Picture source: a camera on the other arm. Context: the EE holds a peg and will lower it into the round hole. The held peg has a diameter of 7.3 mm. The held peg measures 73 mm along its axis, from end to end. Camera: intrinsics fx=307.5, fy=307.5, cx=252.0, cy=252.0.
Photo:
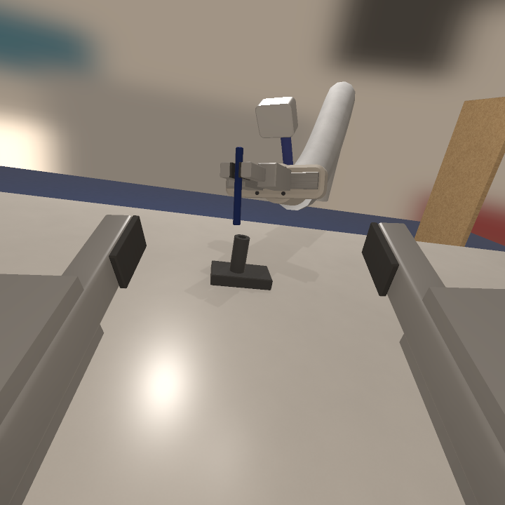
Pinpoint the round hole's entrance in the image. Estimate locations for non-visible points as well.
x=242, y=237

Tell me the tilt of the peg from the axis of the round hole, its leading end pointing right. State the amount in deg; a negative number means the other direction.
6

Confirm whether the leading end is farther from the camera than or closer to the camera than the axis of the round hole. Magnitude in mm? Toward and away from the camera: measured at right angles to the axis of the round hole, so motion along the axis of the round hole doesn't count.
Can't tell exactly from this view: somewhere between 0.0 mm and 14.0 mm farther. A closer look or another angle would help.

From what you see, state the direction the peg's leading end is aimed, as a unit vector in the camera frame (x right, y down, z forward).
[-0.04, 0.99, 0.13]

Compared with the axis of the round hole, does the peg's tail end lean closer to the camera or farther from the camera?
Farther

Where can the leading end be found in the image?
x=236, y=225
